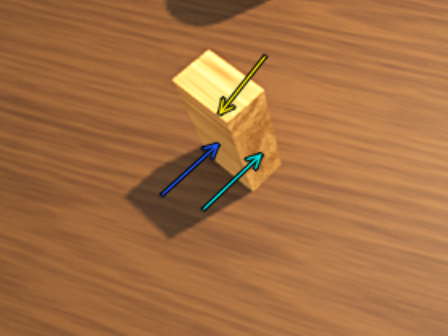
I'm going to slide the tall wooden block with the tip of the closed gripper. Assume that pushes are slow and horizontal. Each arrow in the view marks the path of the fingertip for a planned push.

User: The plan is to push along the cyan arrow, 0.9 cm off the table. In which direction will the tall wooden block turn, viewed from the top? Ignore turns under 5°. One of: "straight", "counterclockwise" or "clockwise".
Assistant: counterclockwise
